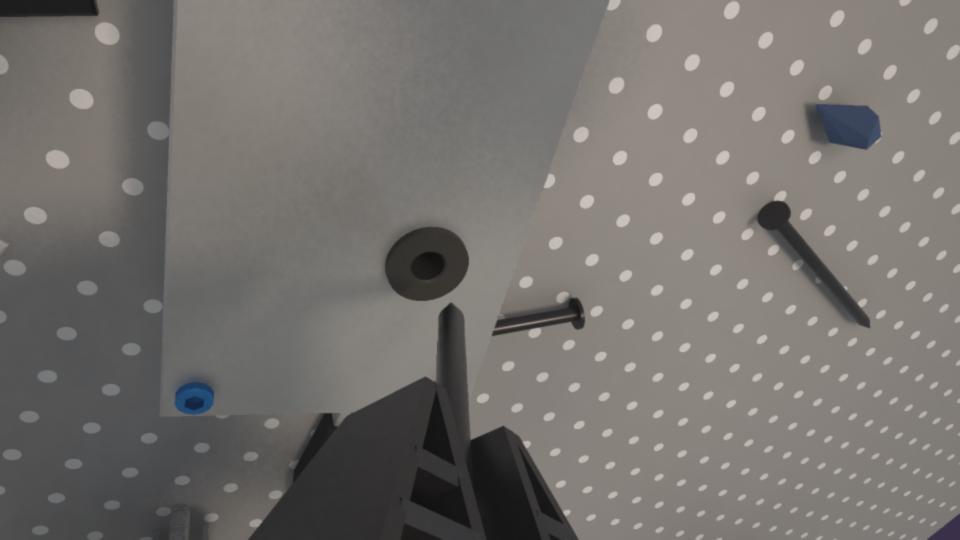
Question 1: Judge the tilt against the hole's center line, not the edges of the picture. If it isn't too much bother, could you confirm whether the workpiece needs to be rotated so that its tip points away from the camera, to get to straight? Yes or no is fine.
No
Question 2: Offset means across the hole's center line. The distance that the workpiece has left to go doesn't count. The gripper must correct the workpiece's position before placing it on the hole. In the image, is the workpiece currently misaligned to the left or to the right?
To the right
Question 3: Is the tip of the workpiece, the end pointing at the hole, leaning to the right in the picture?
Yes
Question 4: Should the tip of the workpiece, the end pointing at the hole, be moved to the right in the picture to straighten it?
No
